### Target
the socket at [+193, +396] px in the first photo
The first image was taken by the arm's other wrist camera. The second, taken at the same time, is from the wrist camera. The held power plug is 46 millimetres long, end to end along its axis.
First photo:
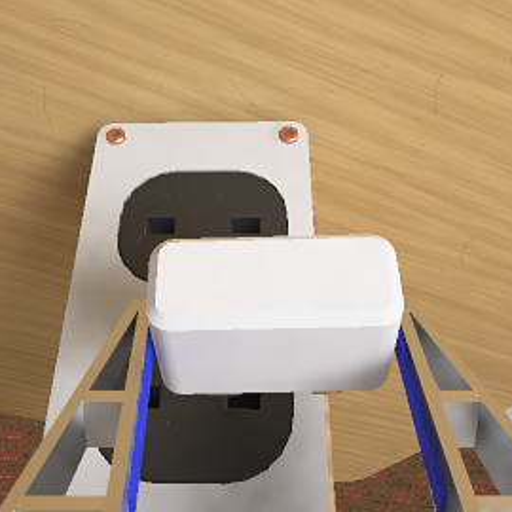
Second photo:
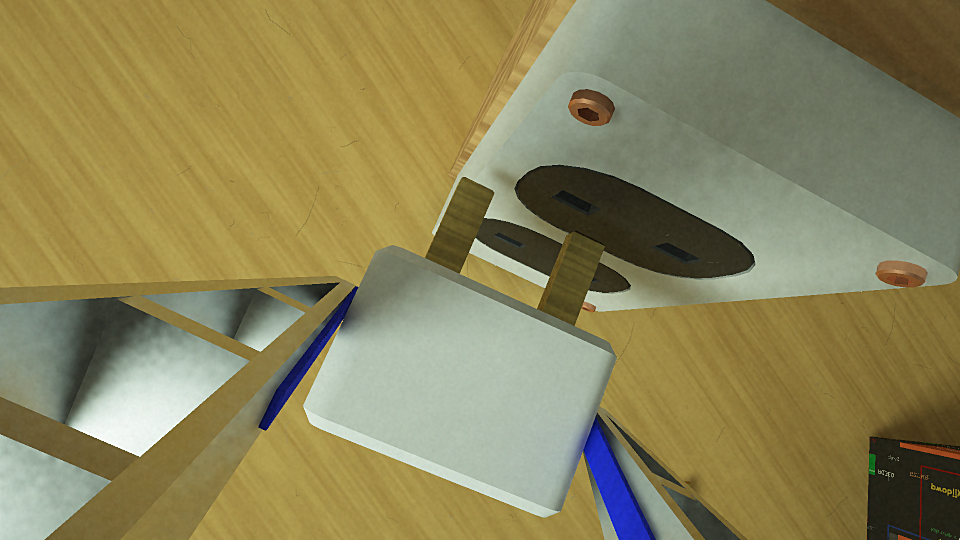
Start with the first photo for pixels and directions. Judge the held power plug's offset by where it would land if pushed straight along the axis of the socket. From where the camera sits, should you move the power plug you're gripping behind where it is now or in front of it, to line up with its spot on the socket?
Behind

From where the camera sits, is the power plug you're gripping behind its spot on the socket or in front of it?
In front

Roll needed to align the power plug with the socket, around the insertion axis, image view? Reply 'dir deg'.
cw 1.5

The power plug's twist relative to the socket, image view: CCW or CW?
CCW

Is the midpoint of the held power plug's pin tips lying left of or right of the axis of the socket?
Right

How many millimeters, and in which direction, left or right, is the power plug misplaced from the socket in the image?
17.6 mm, right

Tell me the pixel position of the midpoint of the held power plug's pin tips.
(274, 386)

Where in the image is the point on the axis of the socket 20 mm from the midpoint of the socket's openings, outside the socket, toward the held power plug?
(185, 356)

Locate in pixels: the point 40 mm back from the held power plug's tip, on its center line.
(273, 293)

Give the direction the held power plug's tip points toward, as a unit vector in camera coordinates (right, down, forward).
[0.05, 0.71, 0.71]

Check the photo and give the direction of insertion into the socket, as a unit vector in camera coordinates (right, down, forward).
[0.05, 0.71, 0.71]

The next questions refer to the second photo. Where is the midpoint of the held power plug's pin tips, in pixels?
(532, 212)

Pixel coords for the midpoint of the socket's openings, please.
(627, 228)

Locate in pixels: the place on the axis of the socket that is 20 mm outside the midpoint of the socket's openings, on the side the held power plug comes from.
(589, 328)

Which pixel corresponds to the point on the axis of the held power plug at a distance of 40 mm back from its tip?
(443, 426)

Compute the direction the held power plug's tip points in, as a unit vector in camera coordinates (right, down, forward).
[0.39, -0.90, 0.19]

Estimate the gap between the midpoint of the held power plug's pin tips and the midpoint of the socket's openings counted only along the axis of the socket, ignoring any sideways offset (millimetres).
5.2 mm

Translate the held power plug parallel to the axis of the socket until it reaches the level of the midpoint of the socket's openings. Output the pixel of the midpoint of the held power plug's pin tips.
(543, 187)

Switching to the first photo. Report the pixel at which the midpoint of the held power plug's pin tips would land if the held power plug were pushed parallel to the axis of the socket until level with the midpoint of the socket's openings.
(274, 396)
